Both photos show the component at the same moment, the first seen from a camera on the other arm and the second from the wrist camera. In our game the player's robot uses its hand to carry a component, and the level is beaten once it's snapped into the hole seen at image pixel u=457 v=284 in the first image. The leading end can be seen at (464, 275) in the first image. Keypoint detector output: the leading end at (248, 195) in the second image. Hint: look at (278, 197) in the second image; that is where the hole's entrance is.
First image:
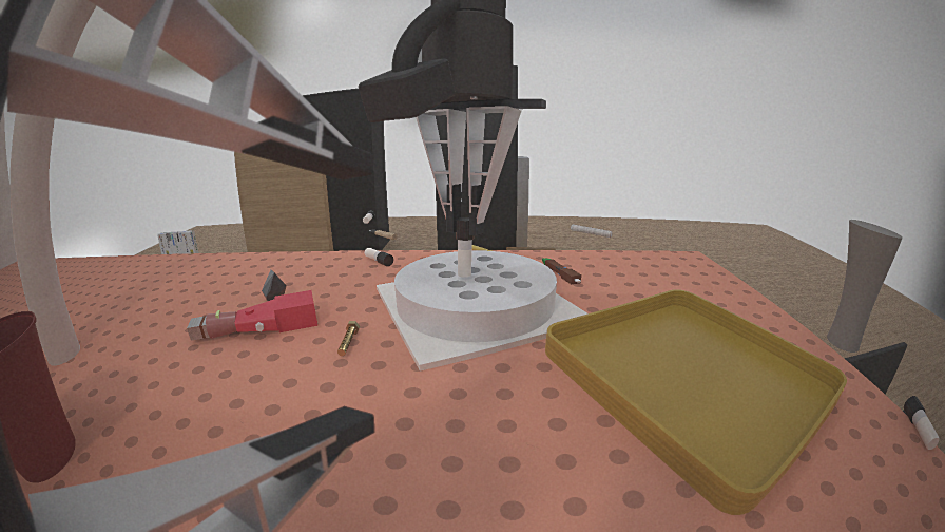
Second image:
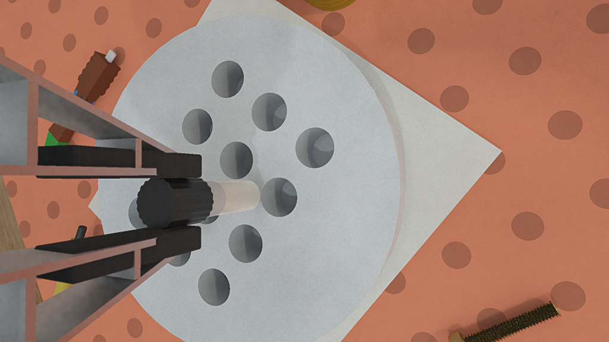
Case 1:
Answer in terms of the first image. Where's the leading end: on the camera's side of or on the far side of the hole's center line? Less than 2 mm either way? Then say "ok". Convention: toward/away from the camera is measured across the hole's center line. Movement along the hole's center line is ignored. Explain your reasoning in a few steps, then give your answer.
The first image: leading end at (464, 275), hole at (457, 284)
The second image: leading end at (248, 195), hole at (278, 197)
Let g be the gap along the axis, d the offset away from the first image's camera, and s the offset to the right in the first image
s ≈ 6.0 mm
In the first image it looks 6.7 mm out along the axis: 0.92 g + 0.39 d = 6.7
In the second image it looks 10.9 mm out along the axis: 0.41 g + 0.84 d + 0.35 s = 10.9
Solving: g = 3.6 mm, d = 8.7 mm
So: far side
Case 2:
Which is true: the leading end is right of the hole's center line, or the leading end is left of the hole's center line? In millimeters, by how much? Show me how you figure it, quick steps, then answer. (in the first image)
Leading end at (464, 275), hole at (457, 284)
Gap along the axis ≈ 3.7 mm
Pushed straight in, it lands at (464, 279)
Its miss has a component of 7.6 px right
Scale that way ≈ 1.28 px/mm
Offset = 7.6 / 1.28 = 5.9 mm
So: right, 5.9 mm
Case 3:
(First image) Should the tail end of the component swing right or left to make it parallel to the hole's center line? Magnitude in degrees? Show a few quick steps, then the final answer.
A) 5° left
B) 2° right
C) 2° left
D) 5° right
Leading end at (464, 275)
30 mm back along its center line: (464, 238)
If it were straight, that would be at (463, 238)
The difference has a component of 1.1 px right
At about 1.31 px/mm, that's 1.1 / 1.31 = 0.8 mm
Its tail end leans asin(0.8 / 30) = 2° that way, so its leading end points left
So: C
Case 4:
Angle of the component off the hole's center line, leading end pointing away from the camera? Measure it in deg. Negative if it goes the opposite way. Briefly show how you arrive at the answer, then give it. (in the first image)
If it were straight, the component would be seen about 69° from end-on
It's seen about 72° from end-on
Its tail end leans 72 - 69 = 3° away from the camera, so its leading end points towards the camera
So: -3
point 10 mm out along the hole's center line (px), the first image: (456, 271)
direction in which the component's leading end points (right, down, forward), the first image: [-0.02, 0.96, 0.29]
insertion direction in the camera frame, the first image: [0.01, 0.94, 0.34]
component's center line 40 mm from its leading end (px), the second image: (169, 202)
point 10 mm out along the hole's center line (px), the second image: (266, 198)
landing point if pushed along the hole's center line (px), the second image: (253, 194)
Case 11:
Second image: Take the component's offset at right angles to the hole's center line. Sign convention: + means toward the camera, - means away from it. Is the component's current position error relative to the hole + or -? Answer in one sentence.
The error is -.
